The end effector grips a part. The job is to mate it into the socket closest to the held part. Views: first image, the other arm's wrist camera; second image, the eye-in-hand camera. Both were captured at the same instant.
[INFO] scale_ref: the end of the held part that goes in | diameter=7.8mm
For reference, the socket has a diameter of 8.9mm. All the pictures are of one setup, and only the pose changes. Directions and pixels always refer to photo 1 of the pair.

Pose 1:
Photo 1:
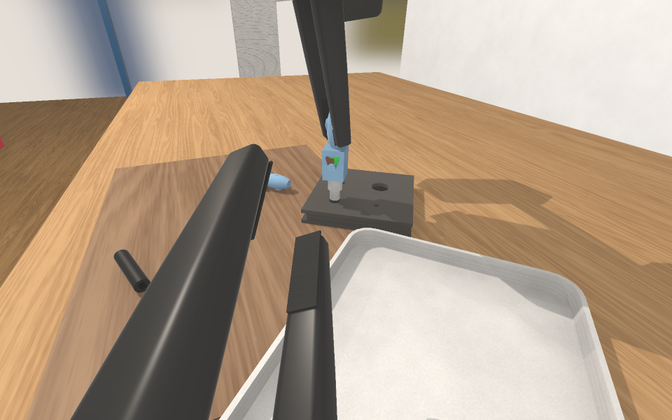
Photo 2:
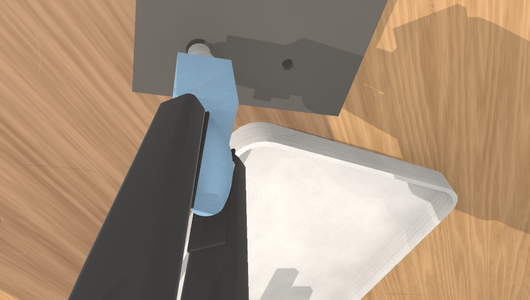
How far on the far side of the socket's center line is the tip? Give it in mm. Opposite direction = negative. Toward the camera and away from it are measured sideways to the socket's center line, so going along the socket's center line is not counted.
0.0
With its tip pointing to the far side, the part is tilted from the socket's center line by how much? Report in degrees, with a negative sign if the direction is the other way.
0
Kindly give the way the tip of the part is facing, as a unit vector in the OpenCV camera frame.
[-0.02, 0.86, 0.51]

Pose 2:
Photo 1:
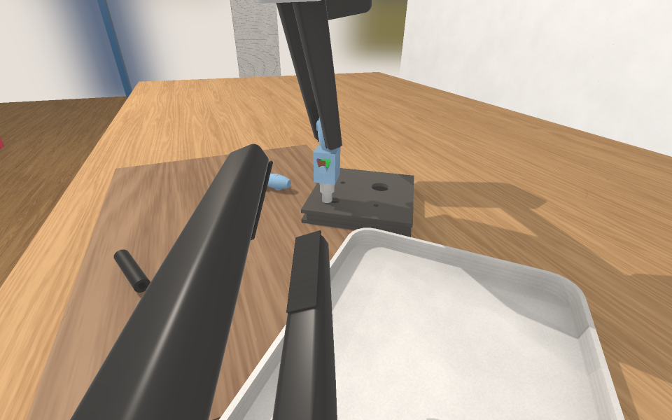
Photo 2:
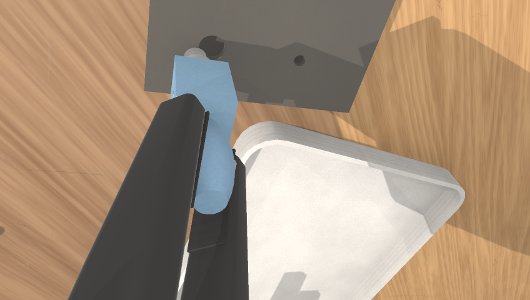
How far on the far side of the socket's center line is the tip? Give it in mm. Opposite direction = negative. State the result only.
-2.6
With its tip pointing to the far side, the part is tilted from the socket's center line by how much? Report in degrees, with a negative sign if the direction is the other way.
0
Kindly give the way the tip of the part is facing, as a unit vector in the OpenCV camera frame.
[-0.02, 0.86, 0.51]

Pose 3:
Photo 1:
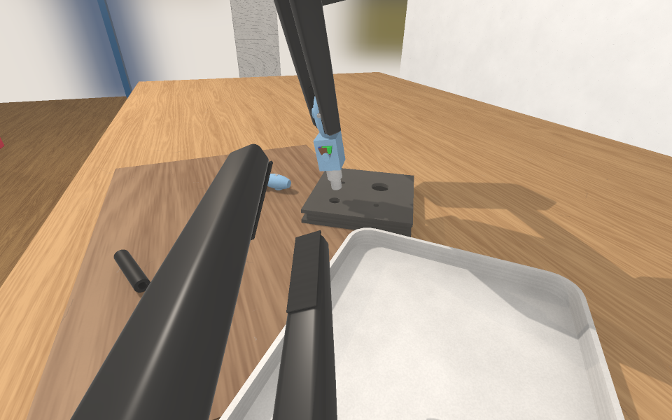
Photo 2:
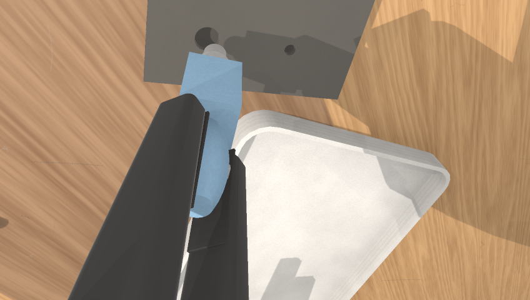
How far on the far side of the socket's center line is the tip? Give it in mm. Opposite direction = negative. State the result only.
-0.6
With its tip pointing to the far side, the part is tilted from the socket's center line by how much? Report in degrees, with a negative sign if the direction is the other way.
2
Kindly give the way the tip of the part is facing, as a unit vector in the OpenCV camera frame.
[0.16, 0.83, 0.53]

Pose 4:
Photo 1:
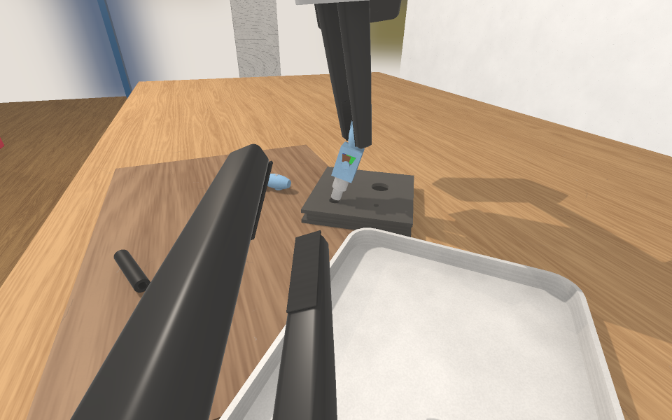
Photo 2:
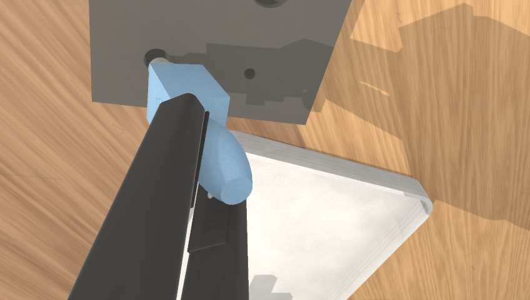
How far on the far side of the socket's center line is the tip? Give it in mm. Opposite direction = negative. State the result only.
-1.3
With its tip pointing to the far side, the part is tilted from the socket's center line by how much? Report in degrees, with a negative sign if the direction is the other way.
-5
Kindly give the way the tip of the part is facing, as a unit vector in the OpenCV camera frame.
[-0.31, 0.86, 0.41]

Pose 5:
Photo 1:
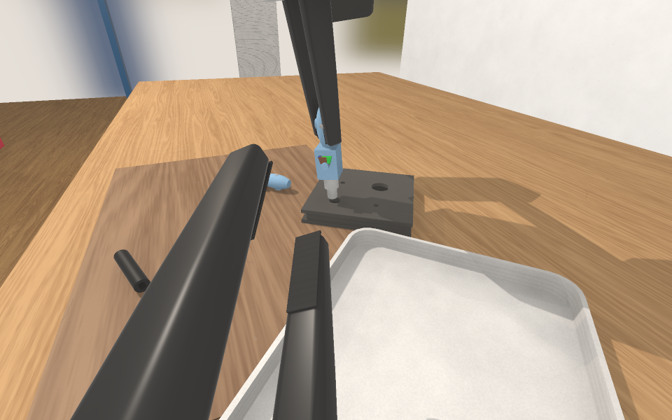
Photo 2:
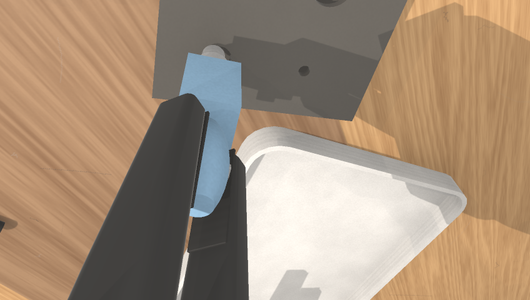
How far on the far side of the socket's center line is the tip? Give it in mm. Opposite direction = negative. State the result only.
2.3
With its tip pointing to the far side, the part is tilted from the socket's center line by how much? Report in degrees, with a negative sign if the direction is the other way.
0
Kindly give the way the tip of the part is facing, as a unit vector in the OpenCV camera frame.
[0.08, 0.86, 0.50]
